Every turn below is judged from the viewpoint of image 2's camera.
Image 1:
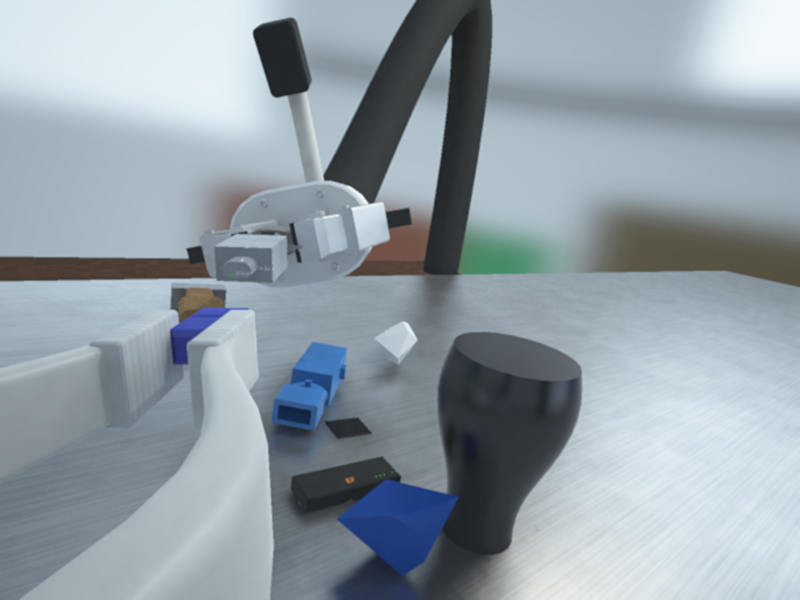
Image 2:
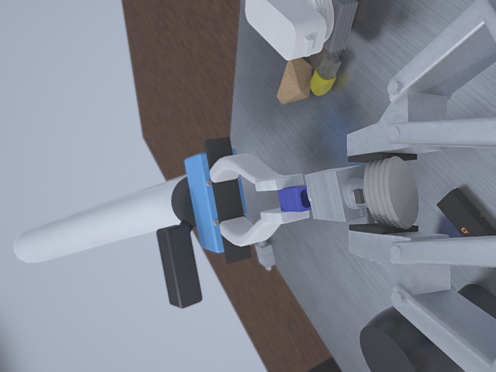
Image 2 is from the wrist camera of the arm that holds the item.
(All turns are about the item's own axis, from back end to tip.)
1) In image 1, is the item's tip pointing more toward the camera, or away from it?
toward

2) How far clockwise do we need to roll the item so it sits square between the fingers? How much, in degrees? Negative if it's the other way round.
12

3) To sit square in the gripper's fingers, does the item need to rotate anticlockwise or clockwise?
clockwise
